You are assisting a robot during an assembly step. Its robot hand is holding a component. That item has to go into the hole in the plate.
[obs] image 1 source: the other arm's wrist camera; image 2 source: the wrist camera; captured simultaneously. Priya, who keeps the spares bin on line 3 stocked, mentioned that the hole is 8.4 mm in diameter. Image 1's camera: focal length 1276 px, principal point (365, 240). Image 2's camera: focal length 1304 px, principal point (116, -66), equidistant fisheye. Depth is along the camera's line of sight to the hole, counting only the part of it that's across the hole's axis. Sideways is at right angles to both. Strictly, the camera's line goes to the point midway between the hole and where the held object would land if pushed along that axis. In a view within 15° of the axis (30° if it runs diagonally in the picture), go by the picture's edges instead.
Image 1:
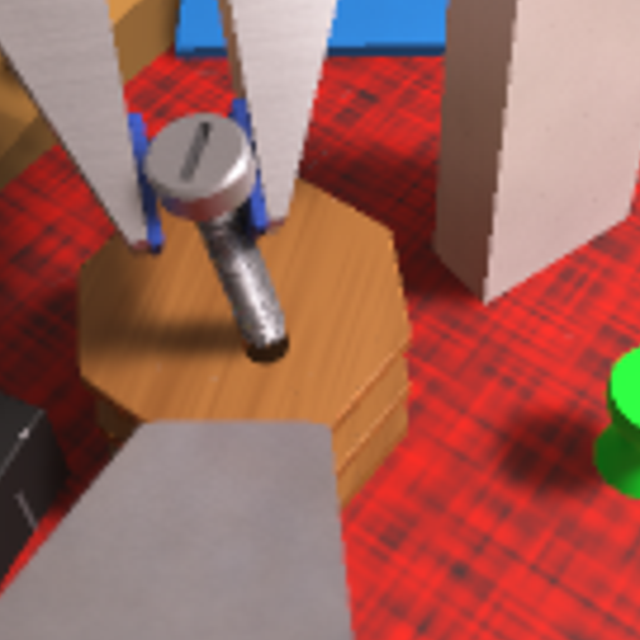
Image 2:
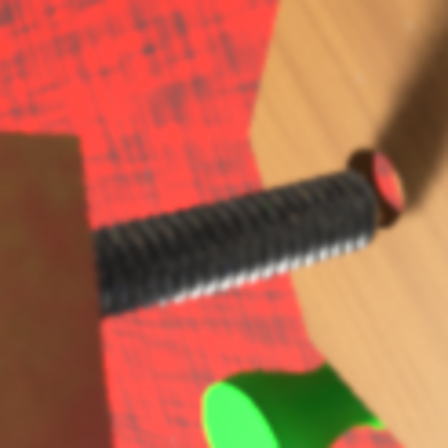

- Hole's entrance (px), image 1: (266, 344)
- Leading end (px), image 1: (263, 327)
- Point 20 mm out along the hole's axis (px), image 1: (257, 277)
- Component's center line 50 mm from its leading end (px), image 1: (197, 156)
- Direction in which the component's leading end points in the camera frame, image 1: [0.12, 0.54, 0.83]
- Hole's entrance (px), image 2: (373, 188)
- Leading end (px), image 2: (354, 208)
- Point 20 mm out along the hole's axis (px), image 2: (203, 260)
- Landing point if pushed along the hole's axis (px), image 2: (381, 196)
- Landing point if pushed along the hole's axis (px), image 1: (265, 338)
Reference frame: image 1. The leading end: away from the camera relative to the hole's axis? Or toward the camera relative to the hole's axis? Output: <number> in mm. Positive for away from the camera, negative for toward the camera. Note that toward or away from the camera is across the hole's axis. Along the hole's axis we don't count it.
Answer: 1
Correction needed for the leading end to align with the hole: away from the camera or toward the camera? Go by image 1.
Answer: Toward
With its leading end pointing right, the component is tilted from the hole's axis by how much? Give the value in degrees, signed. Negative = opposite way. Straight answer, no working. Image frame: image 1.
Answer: 7
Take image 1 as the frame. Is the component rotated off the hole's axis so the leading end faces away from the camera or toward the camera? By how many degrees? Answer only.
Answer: Away, 3°
